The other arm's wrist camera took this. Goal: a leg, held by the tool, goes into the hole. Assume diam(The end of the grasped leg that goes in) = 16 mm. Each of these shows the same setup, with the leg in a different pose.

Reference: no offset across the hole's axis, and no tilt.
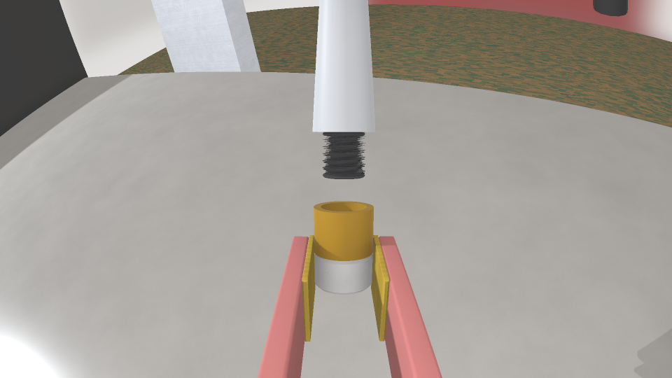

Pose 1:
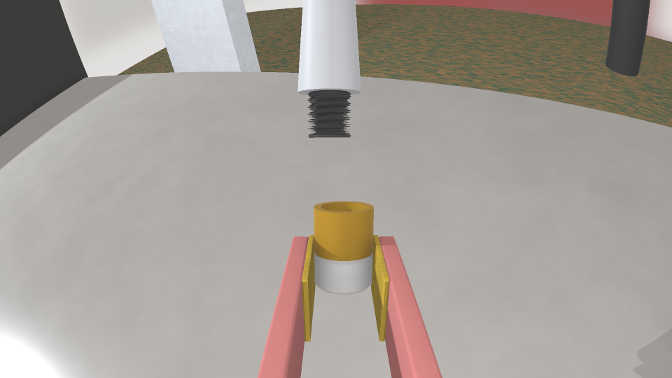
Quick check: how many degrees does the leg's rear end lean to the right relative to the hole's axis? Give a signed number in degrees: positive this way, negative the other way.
-0.2

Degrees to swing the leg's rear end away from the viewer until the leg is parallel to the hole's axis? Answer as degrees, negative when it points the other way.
-0.8
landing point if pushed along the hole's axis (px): (329, 207)
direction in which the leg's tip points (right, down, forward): [0.00, 0.99, 0.14]

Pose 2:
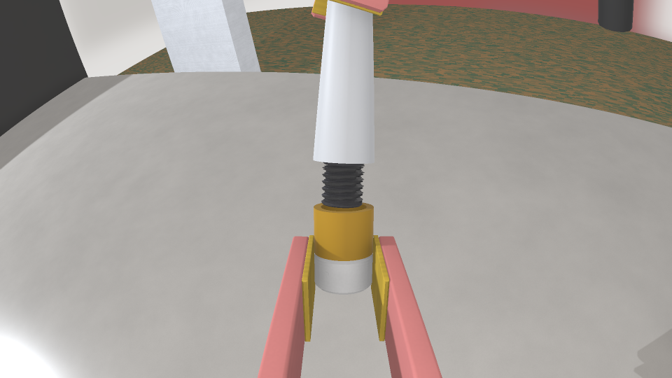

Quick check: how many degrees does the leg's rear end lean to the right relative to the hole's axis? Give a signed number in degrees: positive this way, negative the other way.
2.2

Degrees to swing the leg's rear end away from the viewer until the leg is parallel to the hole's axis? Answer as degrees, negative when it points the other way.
0.2
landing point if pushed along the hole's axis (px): (341, 205)
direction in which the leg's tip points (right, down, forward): [-0.04, 0.99, 0.16]

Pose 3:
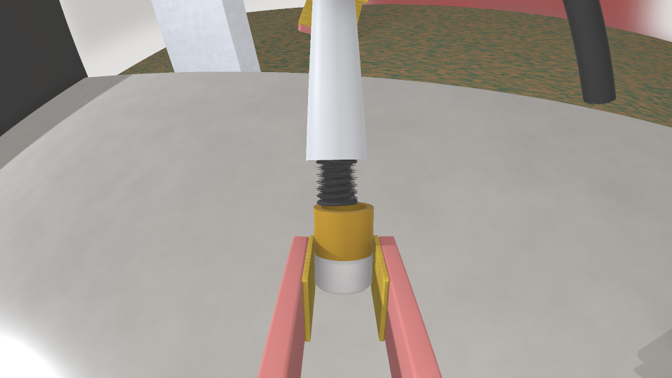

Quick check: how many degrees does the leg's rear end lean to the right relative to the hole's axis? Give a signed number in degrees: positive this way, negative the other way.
-1.0

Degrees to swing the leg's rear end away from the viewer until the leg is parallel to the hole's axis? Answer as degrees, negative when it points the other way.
-4.8
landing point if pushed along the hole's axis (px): (337, 205)
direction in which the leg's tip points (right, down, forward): [0.02, 1.00, 0.07]

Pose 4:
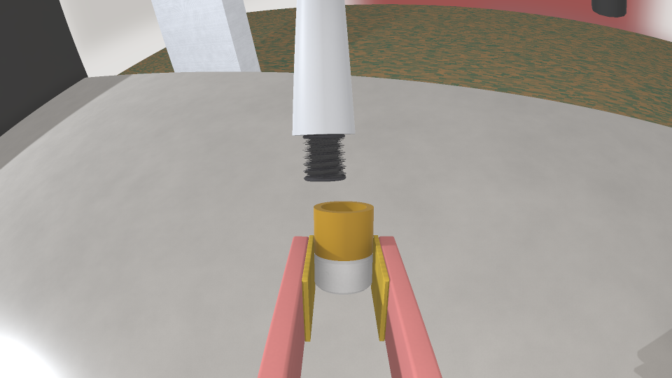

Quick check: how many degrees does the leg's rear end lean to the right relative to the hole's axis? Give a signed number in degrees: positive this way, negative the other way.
-1.5

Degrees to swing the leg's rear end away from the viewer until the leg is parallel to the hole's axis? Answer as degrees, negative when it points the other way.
-1.3
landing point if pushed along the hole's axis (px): (325, 207)
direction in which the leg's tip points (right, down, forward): [0.03, 0.99, 0.13]

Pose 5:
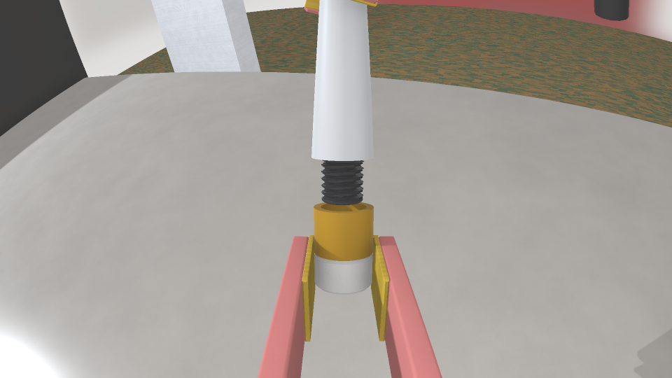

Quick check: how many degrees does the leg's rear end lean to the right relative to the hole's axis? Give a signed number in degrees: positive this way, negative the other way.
0.3

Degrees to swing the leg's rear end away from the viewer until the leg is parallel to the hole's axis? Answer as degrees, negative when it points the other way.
2.8
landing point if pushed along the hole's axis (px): (342, 205)
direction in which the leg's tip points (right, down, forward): [0.00, 0.98, 0.20]

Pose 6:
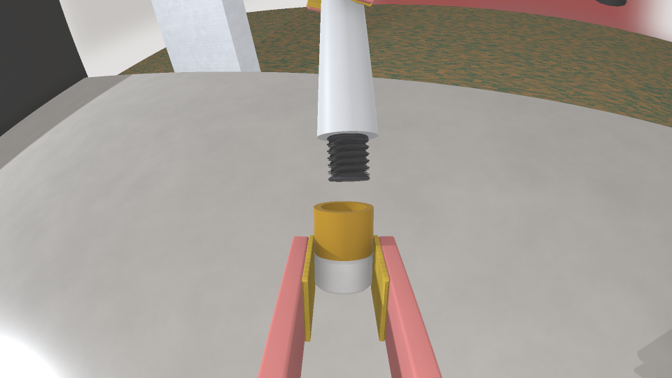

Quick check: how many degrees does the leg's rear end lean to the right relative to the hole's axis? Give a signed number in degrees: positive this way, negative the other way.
-2.1

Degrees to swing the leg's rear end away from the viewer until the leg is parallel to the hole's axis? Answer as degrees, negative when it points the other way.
-10.5
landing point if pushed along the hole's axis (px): (349, 206)
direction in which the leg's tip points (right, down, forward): [0.03, 1.00, -0.03]
